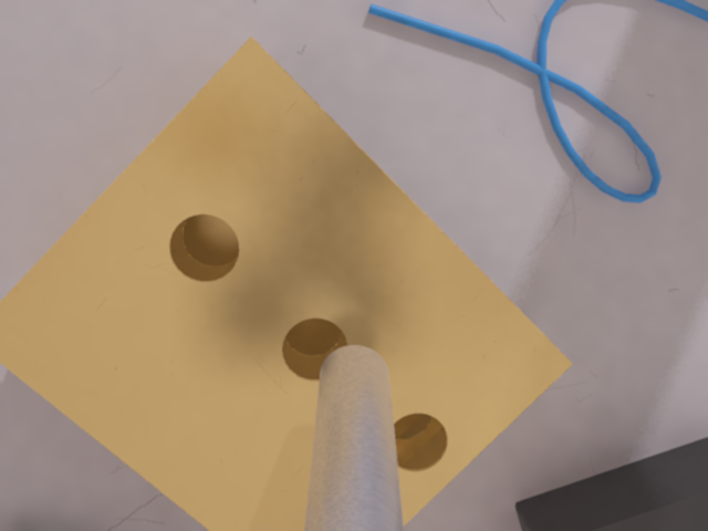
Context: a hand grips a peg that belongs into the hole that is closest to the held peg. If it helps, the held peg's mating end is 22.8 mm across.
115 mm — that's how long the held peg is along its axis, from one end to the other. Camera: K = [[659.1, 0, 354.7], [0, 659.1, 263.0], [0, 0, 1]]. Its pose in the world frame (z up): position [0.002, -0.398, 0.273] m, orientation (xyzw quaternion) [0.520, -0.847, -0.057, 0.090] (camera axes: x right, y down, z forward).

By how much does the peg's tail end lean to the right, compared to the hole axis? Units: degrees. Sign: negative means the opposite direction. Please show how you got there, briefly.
Tip at (354, 376)
50 mm back along its center line: (354, 472)
If it were straight, that would be at (372, 445)
The difference has a component of 22.4 px to the left
At about 3.87 px/mm, that's 22.4 / 3.87 = 5.8 mm
Its tail end leans asin(5.8 / 50) = 7° that way, so its tip points to the right
Answer: -7
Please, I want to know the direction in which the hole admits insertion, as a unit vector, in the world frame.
[0.00, 0.00, -1.00]
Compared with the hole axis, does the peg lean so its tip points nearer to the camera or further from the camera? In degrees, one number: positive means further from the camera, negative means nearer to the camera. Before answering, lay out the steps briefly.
If it were straight, the peg would be seen about 21° from end-on
It's seen about 30° from end-on
Its tail end leans 30 - 21 = 9° further from the camera, so its tip points nearer to the camera
Answer: -9
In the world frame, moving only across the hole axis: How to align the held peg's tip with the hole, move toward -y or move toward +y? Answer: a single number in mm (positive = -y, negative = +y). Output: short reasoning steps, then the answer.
Move to the right ≈ -11.5 mm, along [-0.29, -0.96, 0.00]
Move further from the camera ≈ -5.9 mm, along [-0.96, 0.29, 0.00]
y: -11.5 × -0.96 + -5.9 × 0.29 = 9.3 mm
Answer: -9.3
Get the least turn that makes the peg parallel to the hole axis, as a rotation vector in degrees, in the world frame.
[9, 6, 0]
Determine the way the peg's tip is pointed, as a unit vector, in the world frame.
[0.10, -0.15, -0.98]
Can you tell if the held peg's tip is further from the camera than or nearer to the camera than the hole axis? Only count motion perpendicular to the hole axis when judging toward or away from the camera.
Further
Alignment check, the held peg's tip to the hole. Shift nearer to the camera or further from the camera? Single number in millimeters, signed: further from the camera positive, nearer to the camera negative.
-5.9
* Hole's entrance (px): (315, 349)
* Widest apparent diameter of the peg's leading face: 69 px
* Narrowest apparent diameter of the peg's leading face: 60 px
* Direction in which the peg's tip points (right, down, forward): [0.00, -0.34, 0.94]
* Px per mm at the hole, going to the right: 2.8
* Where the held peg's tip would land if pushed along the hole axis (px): (350, 359)
